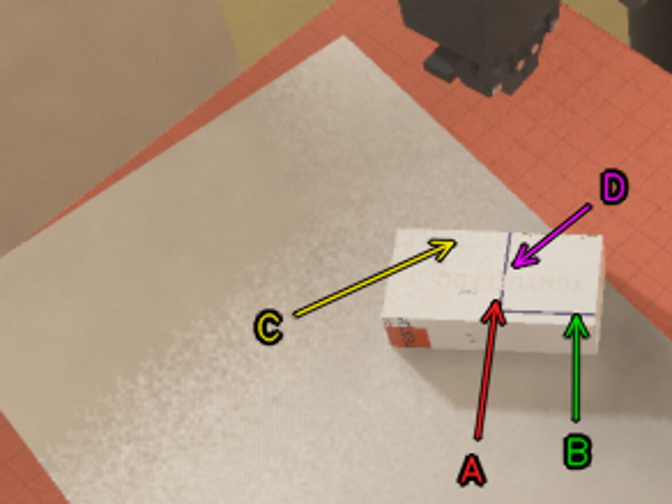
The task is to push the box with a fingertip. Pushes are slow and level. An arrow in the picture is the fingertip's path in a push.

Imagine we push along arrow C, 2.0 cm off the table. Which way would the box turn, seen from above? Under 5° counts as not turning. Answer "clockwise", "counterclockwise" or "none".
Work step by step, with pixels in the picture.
The push goes from [296, 314] to [452, 243].
In the picture, it goes mostly right.
The center of mass is at [496, 291]. Projected to the push's height, it's at [494, 281].
The push's line passes above the center of mass.
Pushing right, above the center of mass, turns it clockwise.
Answer: clockwise
